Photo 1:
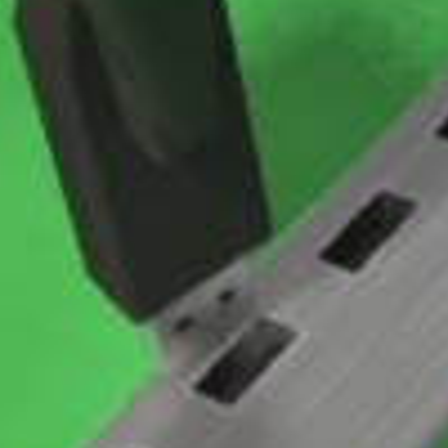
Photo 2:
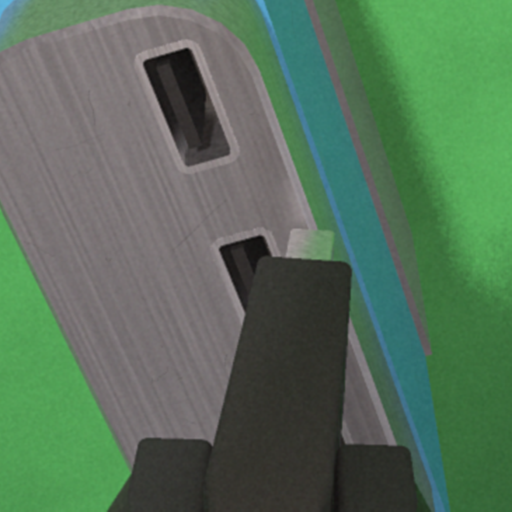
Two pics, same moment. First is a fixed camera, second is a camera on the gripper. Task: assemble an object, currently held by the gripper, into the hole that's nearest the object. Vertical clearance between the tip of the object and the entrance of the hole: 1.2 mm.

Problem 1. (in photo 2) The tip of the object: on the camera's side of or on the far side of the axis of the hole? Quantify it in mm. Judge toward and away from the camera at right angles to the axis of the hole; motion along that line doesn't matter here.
1.5 mm to the camera's side
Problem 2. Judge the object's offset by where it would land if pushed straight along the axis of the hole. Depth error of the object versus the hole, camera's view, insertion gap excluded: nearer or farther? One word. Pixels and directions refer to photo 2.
nearer
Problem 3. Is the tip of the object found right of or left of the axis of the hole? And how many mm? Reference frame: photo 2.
5.3 mm right
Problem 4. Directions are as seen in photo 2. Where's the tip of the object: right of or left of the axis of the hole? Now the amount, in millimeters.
5.3 mm right
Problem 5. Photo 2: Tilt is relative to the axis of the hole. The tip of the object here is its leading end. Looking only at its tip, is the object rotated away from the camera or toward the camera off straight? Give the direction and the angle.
Away from the camera, 9.0°
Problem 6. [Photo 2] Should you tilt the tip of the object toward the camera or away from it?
toward
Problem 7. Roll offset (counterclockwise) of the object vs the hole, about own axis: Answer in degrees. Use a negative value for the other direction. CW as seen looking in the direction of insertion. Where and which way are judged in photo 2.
-19.6
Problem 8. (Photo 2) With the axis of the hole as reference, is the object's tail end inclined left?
yes
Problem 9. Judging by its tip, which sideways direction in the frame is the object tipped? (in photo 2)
Right
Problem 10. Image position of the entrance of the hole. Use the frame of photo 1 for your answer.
[245, 361]
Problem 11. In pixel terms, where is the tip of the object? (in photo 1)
[200, 331]
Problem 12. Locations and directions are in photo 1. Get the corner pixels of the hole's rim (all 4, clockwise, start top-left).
[260, 315], [301, 332], [230, 408], [189, 389]
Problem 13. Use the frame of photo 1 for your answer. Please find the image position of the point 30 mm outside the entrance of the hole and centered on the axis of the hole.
[219, 121]
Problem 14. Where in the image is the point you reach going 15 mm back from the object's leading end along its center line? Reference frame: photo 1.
[176, 236]
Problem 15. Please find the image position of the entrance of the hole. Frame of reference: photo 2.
[259, 287]
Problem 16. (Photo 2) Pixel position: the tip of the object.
[310, 281]
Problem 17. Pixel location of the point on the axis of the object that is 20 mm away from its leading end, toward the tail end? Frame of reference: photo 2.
[294, 379]
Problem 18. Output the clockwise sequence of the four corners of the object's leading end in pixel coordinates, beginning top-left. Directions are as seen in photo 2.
[291, 227], [334, 230], [329, 334], [286, 331]
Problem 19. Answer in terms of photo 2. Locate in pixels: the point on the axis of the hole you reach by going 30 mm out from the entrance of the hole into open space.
[257, 490]
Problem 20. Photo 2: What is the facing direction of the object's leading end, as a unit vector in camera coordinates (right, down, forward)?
[0.06, -0.33, 0.94]
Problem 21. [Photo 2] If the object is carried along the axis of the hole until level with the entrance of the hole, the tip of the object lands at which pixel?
[310, 274]
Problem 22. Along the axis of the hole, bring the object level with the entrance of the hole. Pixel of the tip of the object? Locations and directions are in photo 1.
[201, 340]
